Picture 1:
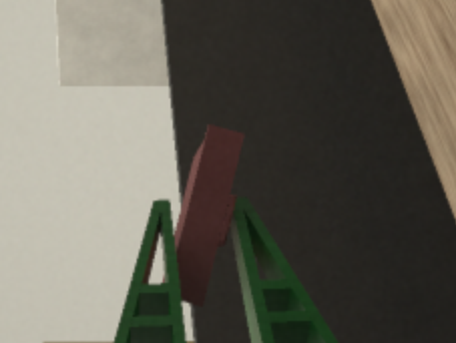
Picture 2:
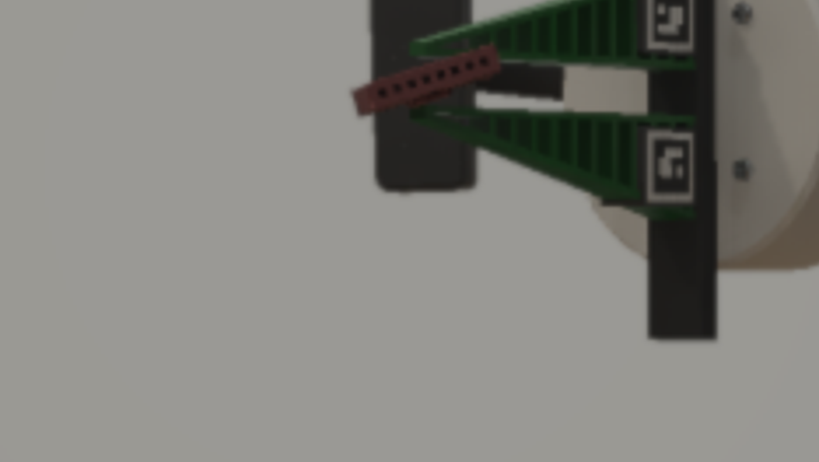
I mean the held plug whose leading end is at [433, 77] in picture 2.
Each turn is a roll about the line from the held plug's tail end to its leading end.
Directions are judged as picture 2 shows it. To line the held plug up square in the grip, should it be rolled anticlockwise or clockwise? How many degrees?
17.4 degrees clockwise
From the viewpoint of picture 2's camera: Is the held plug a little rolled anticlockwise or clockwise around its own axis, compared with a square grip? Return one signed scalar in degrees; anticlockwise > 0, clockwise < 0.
17.4
